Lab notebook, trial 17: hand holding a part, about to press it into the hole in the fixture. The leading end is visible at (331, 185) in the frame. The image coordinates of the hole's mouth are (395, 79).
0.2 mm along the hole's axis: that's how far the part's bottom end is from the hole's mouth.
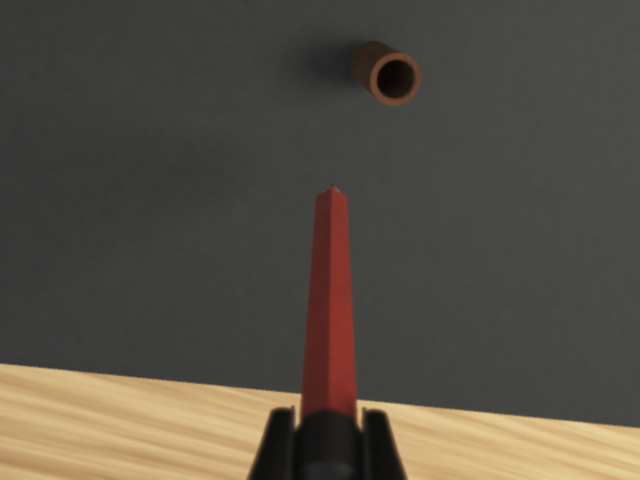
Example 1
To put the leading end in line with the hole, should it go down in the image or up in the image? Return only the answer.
up
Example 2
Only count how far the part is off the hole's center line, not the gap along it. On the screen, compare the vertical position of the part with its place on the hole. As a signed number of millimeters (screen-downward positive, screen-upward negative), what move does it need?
-33.1 mm
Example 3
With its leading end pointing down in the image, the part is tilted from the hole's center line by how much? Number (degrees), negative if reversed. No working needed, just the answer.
-1
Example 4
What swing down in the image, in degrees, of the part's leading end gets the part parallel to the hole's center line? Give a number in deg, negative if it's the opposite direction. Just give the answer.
1
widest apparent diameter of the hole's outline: 40 px
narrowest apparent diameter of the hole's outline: 36 px
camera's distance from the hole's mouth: 19.3 cm
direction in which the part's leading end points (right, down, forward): [0.02, -0.43, 0.90]
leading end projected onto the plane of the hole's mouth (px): (331, 185)
